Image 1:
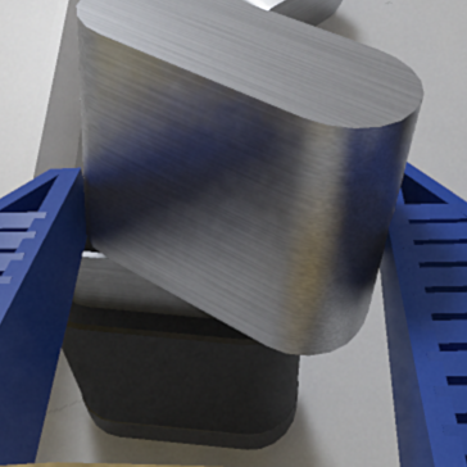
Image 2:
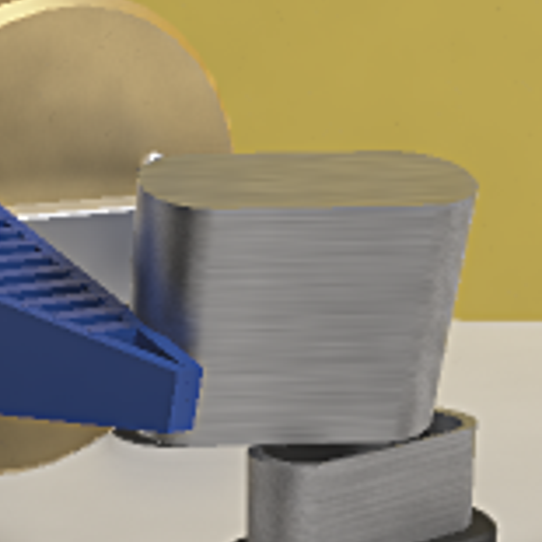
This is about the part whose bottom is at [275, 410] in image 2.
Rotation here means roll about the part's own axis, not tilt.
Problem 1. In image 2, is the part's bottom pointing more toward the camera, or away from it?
Away
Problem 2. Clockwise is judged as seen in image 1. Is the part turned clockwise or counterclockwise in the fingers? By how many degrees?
29° clockwise
